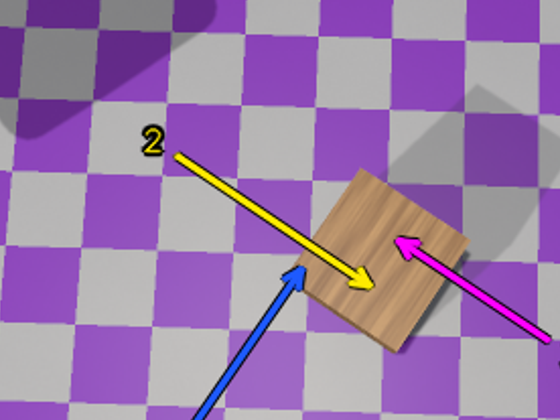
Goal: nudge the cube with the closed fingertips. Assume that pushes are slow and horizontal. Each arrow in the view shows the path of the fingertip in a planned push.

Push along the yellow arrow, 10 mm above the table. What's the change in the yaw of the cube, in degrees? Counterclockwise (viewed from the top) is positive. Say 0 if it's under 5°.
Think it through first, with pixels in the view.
The push goes from [177, 156] to [369, 285].
In the view, it goes mostly right.
The center of mass is at [378, 265].
The push's line passes below the center of mass.
Pushing right, below the center of mass, turns it counterclockwise.
Answer: 42
